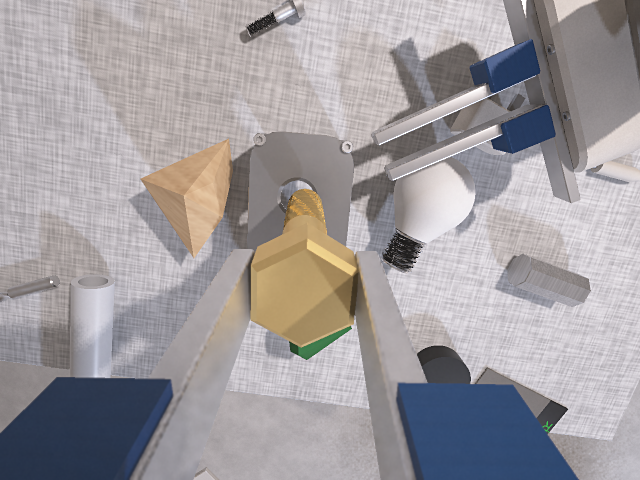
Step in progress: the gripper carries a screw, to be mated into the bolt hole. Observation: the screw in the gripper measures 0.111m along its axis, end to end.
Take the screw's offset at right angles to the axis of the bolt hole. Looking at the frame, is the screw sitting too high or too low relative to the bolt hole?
Too low
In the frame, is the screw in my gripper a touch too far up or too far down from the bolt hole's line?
down
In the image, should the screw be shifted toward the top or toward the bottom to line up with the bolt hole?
Toward the top
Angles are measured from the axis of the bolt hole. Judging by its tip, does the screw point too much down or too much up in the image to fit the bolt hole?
up
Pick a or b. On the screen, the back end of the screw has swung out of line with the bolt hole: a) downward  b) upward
a
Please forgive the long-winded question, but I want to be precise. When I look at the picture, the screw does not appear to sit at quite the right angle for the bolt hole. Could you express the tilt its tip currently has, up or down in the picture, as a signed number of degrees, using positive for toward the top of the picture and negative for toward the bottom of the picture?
+4.6°
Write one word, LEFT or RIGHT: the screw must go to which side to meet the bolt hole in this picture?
LEFT
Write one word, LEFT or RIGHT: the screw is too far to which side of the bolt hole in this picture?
RIGHT
